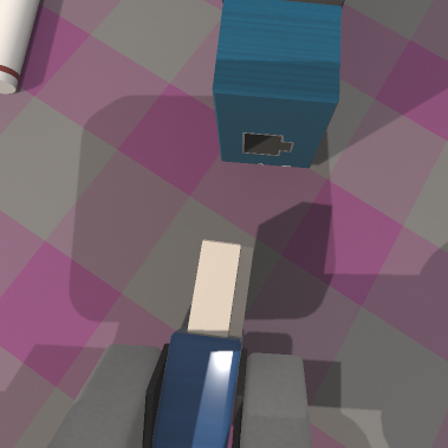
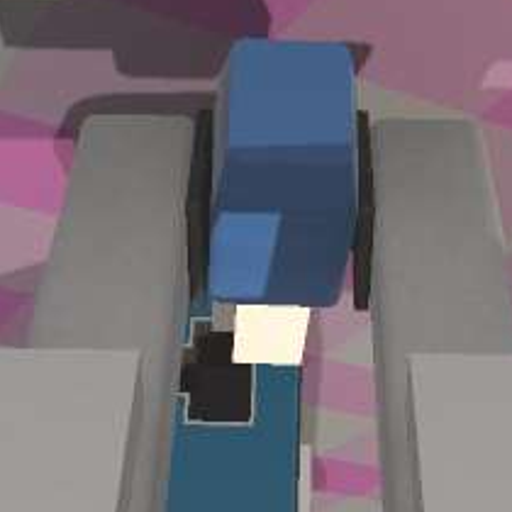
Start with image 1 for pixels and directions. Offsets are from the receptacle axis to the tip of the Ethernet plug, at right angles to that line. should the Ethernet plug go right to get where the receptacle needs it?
yes
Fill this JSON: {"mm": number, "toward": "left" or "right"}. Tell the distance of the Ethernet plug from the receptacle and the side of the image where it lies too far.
{"mm": 5, "toward": "left"}
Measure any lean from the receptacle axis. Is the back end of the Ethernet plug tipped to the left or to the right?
left
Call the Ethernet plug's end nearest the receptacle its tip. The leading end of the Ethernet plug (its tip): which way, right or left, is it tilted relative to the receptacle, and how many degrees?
Right, 3°
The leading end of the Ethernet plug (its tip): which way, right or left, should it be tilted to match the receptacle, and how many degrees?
Left, 3°
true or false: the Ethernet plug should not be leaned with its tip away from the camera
false
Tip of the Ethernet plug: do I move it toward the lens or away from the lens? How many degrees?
Away from the lens, 4°
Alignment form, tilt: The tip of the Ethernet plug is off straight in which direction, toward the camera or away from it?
The tip is off straight by 4° toward the camera.
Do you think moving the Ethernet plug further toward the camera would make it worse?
Yes
